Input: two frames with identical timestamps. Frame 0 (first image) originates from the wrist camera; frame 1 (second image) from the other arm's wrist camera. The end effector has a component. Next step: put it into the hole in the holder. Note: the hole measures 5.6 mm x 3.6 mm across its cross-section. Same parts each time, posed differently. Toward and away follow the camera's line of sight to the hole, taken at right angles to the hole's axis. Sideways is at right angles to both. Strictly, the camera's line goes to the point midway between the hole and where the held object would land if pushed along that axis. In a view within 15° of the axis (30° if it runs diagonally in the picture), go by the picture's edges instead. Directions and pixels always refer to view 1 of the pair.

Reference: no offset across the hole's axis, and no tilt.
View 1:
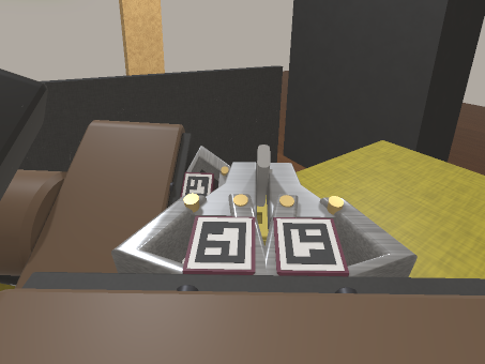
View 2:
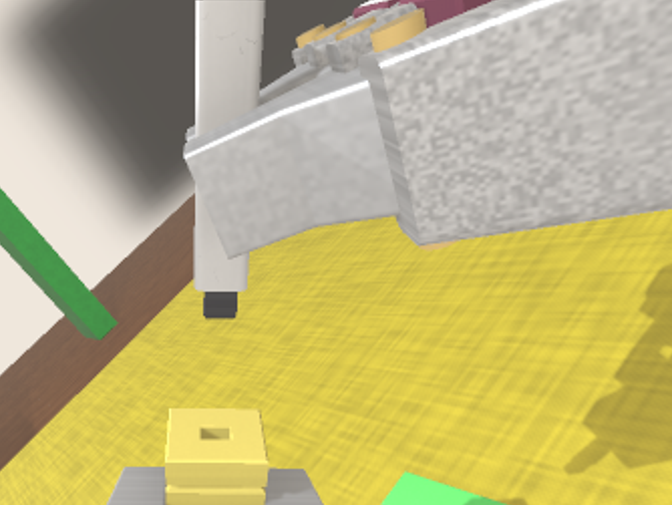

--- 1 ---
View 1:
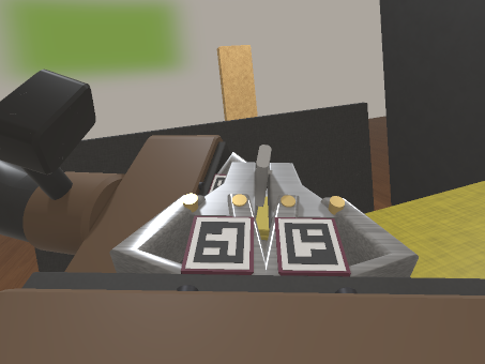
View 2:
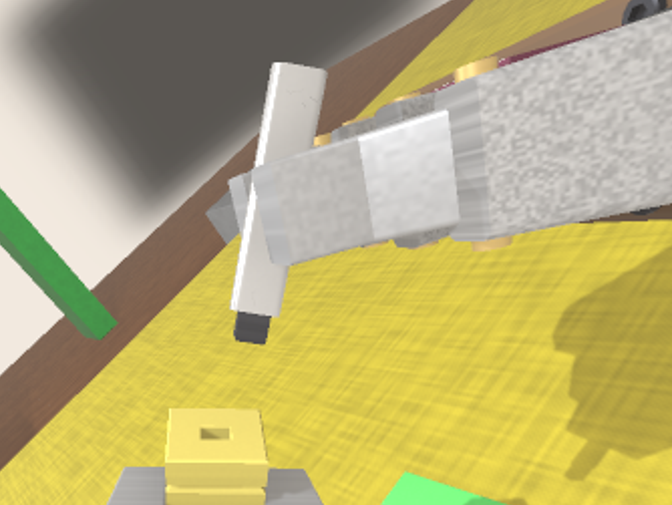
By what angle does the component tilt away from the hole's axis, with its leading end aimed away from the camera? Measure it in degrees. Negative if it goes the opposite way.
18

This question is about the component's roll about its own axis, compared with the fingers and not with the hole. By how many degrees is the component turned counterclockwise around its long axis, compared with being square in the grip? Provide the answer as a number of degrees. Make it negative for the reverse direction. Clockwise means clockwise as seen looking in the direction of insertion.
-9

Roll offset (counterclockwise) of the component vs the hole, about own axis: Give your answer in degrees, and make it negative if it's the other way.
0

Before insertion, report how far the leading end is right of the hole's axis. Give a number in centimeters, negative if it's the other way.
-0.28

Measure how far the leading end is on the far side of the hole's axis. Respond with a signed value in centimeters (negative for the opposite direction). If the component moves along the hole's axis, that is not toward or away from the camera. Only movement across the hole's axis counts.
-0.42

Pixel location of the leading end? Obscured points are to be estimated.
[260, 200]

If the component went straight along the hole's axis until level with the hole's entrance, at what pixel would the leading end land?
[270, 222]

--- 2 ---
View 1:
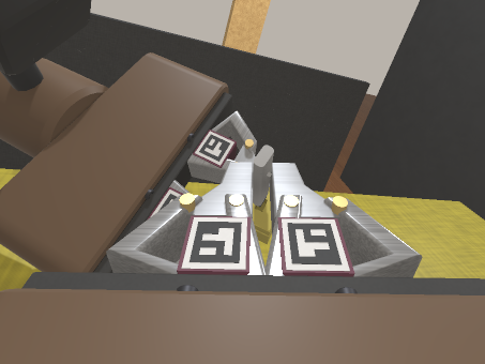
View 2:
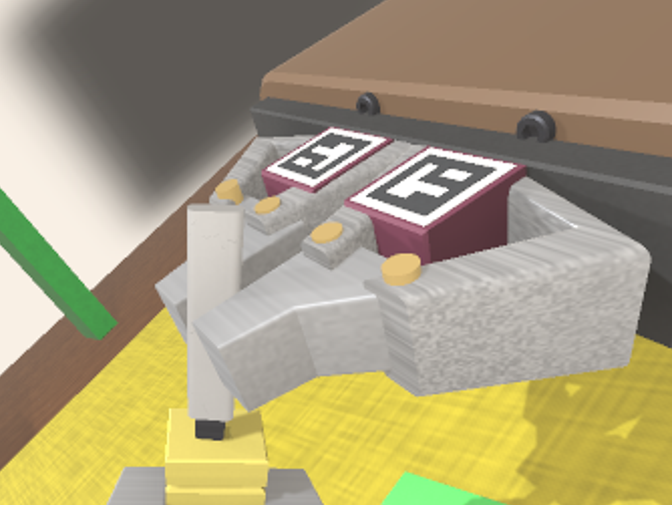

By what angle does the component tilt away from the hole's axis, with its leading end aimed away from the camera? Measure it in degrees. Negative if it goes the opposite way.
0

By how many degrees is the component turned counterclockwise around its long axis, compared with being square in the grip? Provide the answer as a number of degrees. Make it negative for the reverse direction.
-32

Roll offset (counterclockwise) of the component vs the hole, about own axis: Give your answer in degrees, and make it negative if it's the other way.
-7

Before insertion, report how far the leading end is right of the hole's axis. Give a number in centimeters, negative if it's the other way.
-0.05

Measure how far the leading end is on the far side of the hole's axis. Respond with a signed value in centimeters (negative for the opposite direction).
0.13

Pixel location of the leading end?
[260, 200]

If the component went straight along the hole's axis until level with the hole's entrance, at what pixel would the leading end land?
[260, 201]
